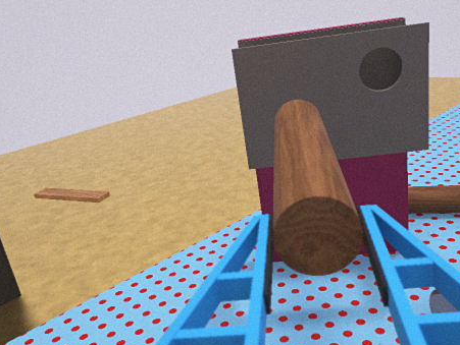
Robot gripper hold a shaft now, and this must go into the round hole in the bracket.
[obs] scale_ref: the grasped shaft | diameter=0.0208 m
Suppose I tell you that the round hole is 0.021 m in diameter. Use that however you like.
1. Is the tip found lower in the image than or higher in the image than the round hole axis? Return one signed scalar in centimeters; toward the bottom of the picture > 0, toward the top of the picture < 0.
2.0

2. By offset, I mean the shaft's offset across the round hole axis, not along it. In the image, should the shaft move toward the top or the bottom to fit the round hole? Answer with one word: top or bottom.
top

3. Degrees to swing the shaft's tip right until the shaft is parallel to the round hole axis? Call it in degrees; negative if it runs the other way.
0
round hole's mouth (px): [381, 69]
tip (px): [297, 122]
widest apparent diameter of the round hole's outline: 46 px
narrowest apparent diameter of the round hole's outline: 42 px
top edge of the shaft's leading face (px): [298, 99]
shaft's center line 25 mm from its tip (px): [300, 137]
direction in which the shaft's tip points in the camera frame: [0.05, -0.36, 0.93]
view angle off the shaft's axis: 15 degrees
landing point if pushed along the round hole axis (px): [295, 108]
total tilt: 0 degrees
